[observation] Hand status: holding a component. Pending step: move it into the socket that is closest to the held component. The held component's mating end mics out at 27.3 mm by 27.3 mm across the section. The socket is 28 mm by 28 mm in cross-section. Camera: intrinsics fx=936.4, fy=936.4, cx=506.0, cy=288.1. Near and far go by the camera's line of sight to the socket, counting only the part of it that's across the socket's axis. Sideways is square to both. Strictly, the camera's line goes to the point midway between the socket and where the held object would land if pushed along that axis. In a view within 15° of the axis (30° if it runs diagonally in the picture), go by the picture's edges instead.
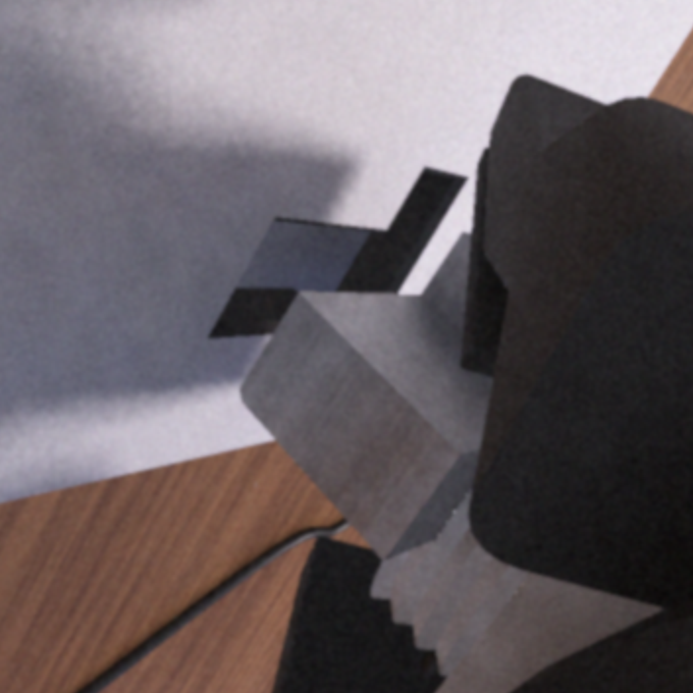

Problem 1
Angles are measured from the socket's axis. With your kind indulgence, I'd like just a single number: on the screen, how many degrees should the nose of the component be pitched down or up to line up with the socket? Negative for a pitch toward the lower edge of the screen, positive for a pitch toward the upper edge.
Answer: -4°
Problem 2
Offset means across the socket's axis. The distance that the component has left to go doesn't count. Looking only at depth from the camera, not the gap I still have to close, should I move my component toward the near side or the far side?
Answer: Toward the far side.
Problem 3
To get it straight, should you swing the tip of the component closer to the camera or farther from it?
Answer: closer
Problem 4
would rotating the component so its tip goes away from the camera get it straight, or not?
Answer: no
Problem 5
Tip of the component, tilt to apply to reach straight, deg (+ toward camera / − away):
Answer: 2°
